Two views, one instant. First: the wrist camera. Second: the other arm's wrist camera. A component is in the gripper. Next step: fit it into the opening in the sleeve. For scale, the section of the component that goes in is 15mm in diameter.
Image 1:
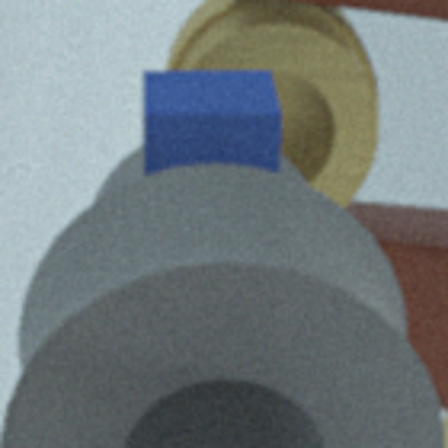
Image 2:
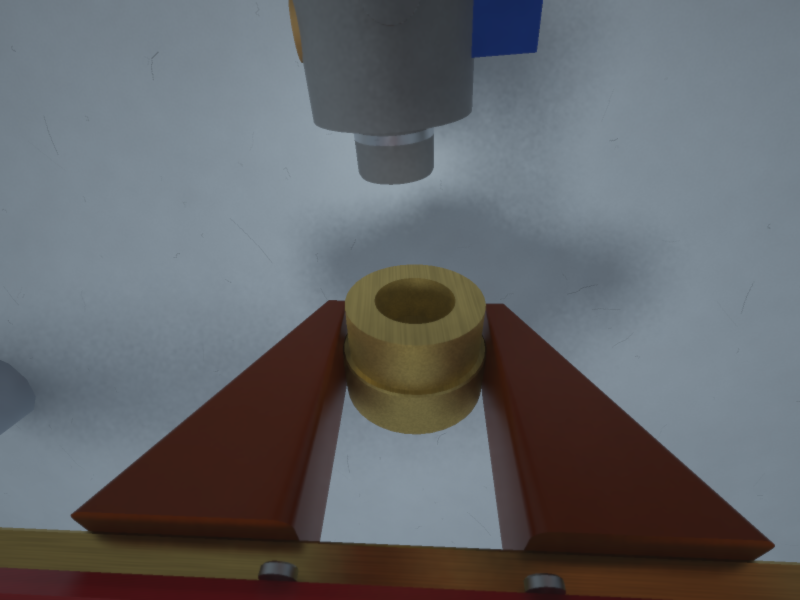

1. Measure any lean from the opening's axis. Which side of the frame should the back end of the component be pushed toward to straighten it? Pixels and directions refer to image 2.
Right

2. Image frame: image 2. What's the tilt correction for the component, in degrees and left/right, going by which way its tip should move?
3° left

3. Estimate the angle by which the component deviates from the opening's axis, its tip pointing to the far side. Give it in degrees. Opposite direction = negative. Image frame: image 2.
2

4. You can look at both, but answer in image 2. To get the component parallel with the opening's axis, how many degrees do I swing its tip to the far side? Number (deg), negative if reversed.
-2

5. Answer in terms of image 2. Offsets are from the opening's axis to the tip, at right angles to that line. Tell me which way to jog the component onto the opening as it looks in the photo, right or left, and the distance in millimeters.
Right, 3.7 millimeters

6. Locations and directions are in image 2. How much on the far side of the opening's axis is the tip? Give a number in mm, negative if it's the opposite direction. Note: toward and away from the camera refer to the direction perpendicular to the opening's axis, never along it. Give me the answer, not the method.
10.4

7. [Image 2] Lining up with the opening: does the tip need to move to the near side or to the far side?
Near side

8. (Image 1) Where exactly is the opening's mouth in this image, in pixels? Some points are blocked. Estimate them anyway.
(275, 135)

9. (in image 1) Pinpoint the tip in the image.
(202, 211)

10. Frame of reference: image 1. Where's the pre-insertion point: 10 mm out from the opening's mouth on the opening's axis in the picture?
(279, 156)

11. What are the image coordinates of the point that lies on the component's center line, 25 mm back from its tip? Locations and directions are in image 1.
(209, 299)

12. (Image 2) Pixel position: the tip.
(396, 171)

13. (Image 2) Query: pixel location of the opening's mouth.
(414, 299)

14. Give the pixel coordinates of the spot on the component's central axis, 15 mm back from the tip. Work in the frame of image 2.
(390, 87)

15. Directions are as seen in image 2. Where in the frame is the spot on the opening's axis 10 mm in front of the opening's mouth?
(415, 257)

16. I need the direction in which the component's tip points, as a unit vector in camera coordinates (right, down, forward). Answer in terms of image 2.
[0.06, 0.80, 0.59]

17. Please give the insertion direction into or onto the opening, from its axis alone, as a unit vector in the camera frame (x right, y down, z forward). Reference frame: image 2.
[0.01, 0.82, 0.57]

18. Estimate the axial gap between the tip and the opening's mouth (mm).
23.7

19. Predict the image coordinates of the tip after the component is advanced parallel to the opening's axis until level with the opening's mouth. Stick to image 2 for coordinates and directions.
(398, 273)

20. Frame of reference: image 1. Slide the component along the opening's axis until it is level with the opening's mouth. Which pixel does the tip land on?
(200, 153)
